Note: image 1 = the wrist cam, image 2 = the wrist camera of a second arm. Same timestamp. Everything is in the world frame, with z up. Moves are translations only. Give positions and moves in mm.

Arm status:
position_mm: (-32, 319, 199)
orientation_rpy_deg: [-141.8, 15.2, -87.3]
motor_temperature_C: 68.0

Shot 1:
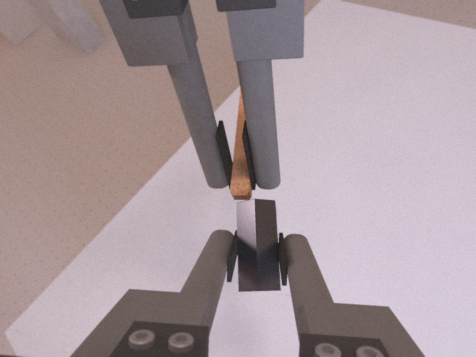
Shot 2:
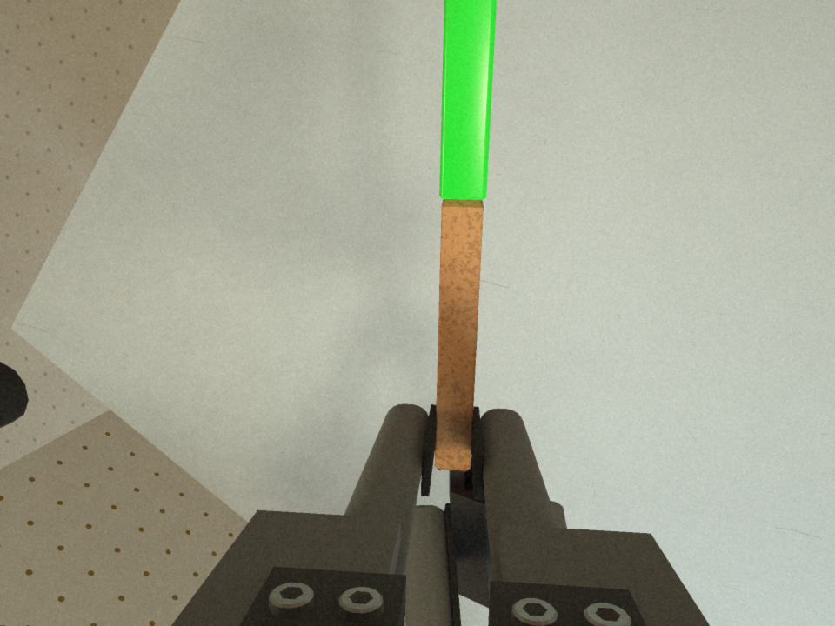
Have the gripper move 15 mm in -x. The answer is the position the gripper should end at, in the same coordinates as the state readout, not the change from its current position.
(-47, 319, 199)
